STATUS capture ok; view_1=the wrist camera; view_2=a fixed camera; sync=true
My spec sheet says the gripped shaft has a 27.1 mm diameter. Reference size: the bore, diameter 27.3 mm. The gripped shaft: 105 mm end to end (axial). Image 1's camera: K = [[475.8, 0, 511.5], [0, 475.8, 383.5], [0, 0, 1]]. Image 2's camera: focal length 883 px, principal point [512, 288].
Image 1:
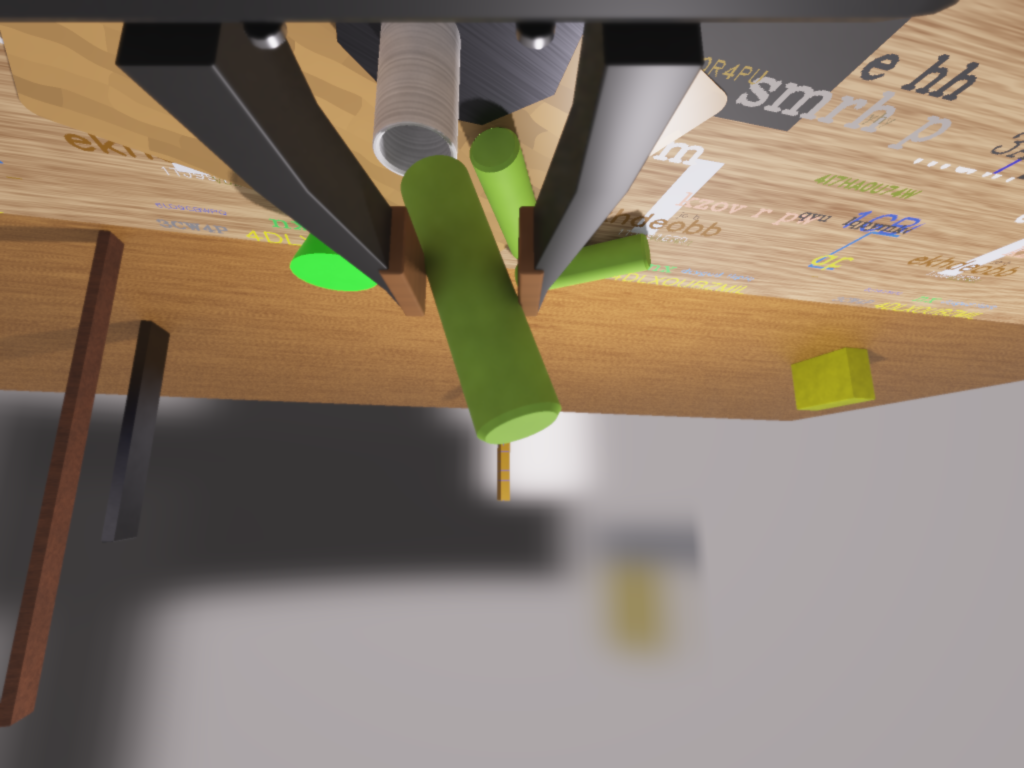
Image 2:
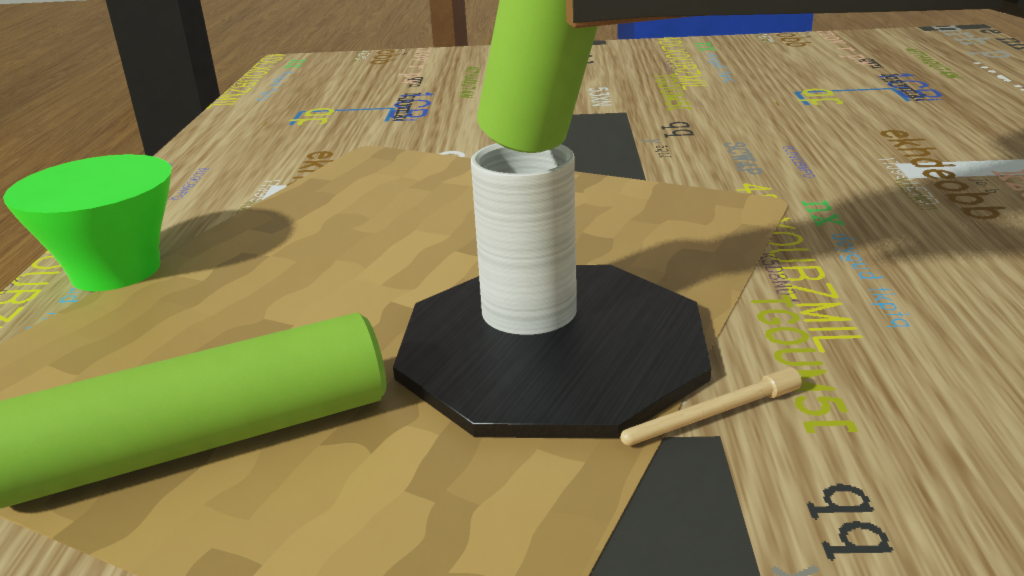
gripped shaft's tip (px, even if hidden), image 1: [434, 181]
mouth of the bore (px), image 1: [415, 153]
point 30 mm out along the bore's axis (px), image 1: [411, 223]
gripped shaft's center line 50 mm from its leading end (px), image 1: [470, 284]
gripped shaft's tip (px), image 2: [520, 129]
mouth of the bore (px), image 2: [522, 156]
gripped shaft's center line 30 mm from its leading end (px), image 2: [542, 38]
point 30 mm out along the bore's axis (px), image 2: [518, 59]
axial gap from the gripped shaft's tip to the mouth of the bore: 11 mm
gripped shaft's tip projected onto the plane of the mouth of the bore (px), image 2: [522, 164]
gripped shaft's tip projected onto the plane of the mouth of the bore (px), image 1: [435, 156]
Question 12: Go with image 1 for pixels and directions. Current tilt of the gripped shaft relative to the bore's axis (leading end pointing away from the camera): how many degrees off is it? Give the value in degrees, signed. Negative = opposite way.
14
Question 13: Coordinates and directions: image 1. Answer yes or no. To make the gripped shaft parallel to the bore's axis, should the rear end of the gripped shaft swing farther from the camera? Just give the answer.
yes
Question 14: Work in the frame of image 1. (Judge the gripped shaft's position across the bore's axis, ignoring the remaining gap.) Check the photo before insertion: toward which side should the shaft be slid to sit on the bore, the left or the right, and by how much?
The left, 8 mm
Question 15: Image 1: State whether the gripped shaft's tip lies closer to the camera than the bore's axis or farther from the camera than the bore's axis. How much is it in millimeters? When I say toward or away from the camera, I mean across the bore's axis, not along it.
0 mm
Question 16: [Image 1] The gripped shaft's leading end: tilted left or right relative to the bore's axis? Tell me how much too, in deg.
left, 16°
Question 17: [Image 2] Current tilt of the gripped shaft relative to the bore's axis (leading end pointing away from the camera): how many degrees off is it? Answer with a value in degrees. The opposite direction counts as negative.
16
